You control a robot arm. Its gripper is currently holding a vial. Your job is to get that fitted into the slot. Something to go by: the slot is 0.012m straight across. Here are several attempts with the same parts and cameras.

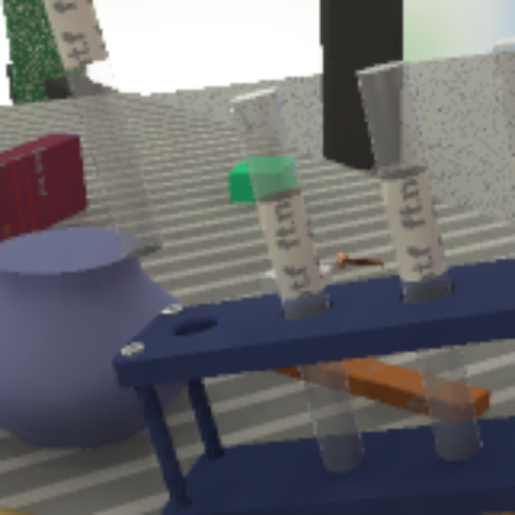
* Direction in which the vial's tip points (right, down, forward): [0.22, 0.90, 0.37]
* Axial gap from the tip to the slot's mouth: 19.4 mm

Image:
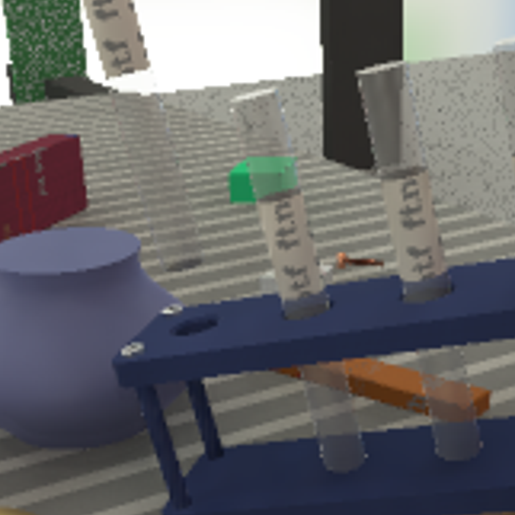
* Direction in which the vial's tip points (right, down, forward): [0.22, 0.90, 0.37]
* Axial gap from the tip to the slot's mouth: 15.6 mm

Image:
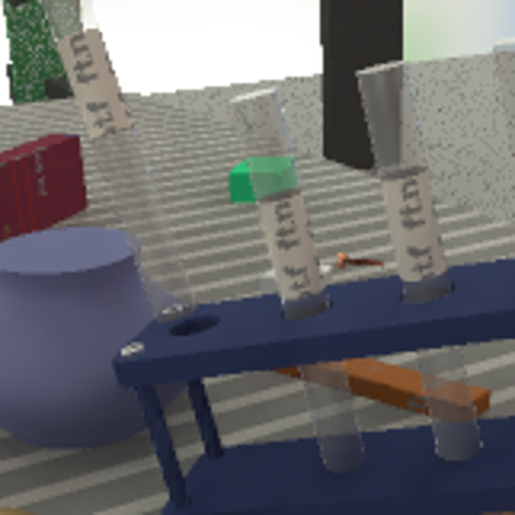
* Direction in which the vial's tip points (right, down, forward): [0.30, 0.92, 0.24]
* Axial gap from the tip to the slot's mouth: 2.8 mm

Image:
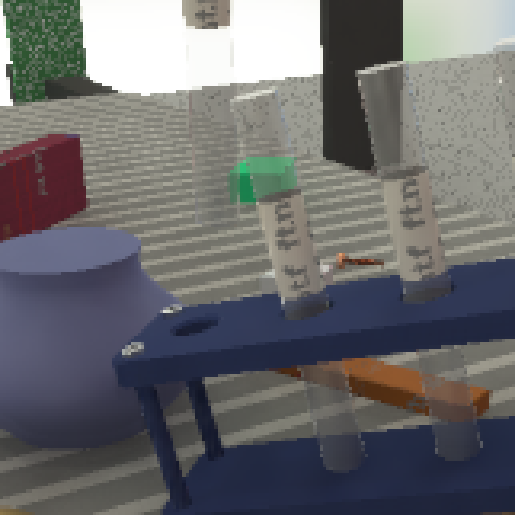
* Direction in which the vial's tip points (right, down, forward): [0.00, 0.88, 0.47]
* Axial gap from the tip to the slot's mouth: 23.4 mm

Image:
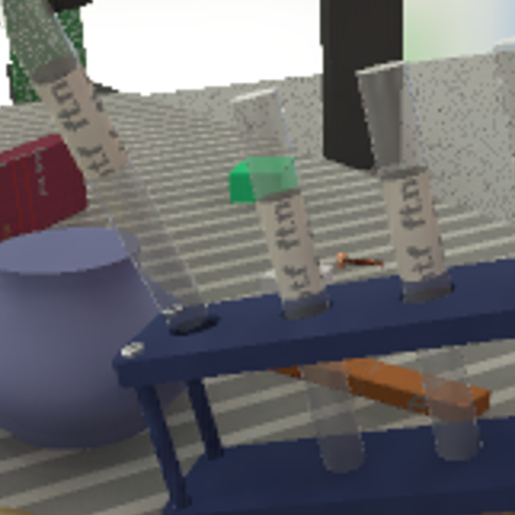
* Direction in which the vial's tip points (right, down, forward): [0.31, 0.68, 0.67]
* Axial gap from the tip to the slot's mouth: 2.1 mm

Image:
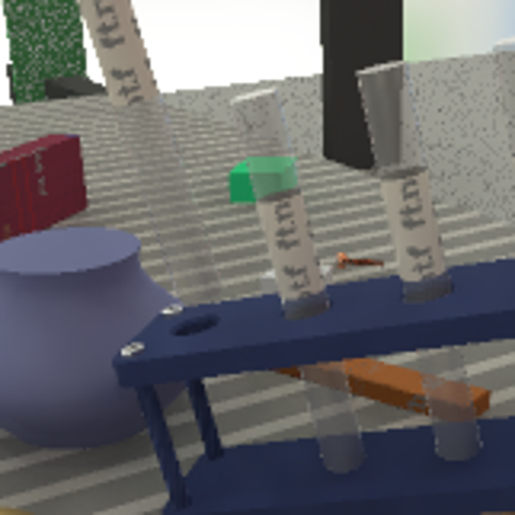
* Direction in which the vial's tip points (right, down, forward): [0.26, 0.89, 0.38]
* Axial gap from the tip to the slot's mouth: 10.1 mm
